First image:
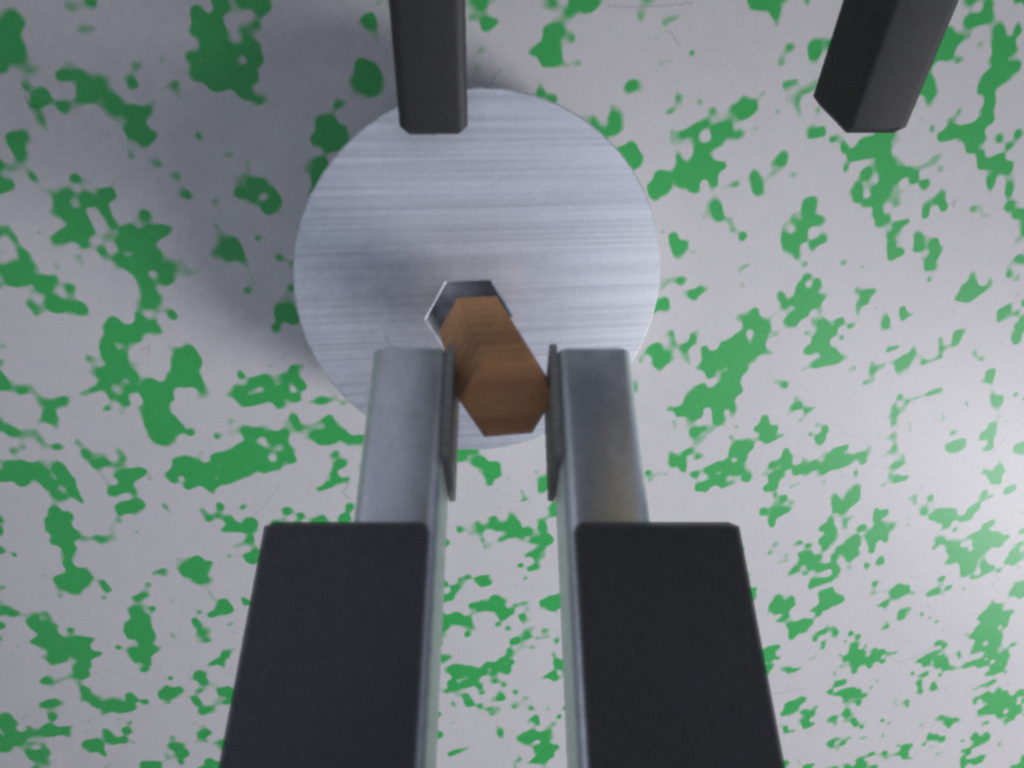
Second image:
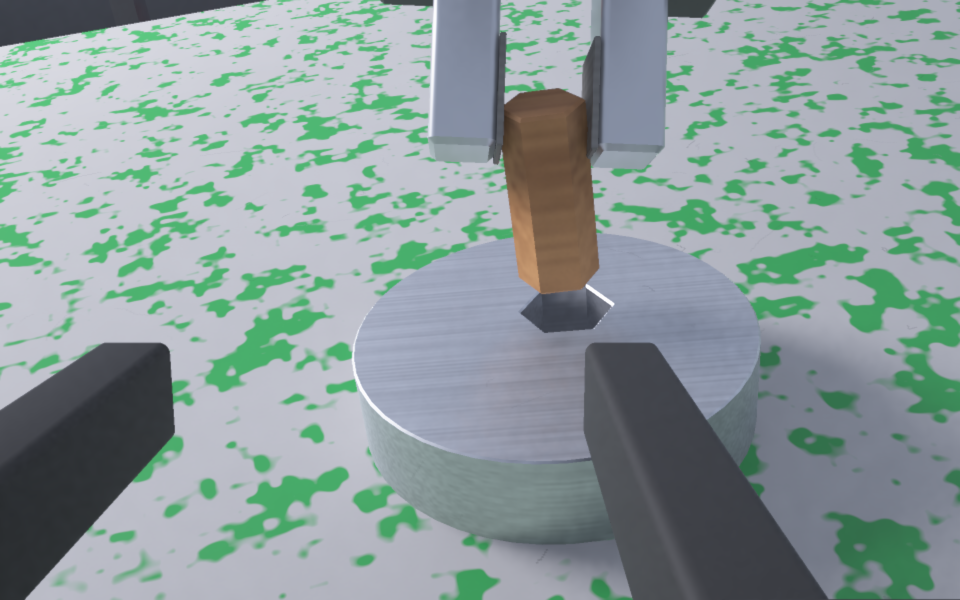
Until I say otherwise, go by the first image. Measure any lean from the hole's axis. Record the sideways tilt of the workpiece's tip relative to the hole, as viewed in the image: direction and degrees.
Left, 2°
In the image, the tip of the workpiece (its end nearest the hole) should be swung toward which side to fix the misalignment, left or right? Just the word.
right
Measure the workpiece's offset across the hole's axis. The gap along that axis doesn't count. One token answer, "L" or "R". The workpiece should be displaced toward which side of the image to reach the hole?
L
